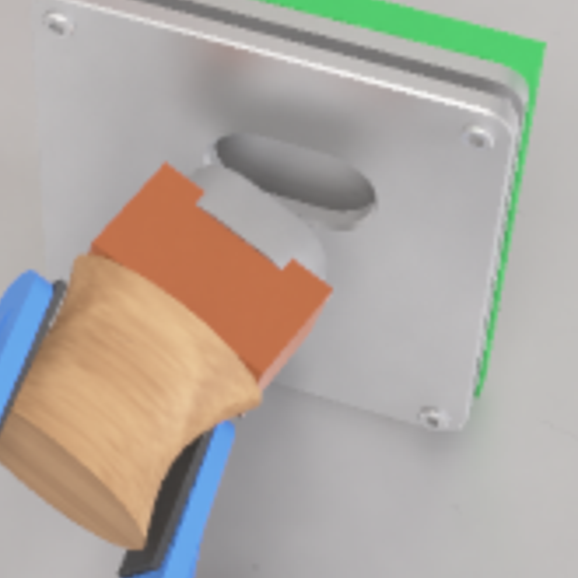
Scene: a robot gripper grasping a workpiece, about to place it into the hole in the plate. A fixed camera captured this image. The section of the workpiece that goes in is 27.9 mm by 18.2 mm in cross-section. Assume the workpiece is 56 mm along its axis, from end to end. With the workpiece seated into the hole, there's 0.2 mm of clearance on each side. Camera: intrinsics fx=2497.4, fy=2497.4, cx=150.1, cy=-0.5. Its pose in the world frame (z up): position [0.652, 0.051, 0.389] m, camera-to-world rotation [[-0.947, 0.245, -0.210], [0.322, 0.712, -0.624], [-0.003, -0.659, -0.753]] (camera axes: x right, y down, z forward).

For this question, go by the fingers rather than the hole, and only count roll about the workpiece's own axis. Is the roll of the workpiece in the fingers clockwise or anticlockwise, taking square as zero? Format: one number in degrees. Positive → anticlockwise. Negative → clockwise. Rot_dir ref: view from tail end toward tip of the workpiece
27
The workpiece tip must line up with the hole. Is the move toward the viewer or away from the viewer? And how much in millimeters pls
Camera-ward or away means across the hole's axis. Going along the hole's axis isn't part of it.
0.3 mm away
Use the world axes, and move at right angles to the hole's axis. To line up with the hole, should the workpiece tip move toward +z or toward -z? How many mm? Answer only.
0.7 mm -z
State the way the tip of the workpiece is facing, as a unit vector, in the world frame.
[-0.82, -0.58, -0.01]
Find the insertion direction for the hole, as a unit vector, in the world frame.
[-0.62, -0.78, 0.00]
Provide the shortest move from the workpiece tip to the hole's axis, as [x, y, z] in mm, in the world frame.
[-1.6, 1.3, -0.7]
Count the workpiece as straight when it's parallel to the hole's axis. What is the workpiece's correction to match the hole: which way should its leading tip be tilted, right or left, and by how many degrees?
Left, 16 degrees
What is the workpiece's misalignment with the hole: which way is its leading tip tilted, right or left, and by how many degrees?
Right, 16 degrees
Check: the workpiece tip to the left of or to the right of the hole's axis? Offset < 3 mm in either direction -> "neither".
neither
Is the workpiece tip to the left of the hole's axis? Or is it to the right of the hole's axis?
left
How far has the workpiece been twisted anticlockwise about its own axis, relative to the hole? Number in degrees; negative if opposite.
-13
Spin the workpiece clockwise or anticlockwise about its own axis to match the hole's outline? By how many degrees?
13° anticlockwise
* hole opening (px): (290, 182)
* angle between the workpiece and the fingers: 17°
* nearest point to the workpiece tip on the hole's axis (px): (271, 229)
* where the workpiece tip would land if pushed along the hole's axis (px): (278, 176)
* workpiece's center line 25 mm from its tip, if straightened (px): (210, 346)
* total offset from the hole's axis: 2.2 mm
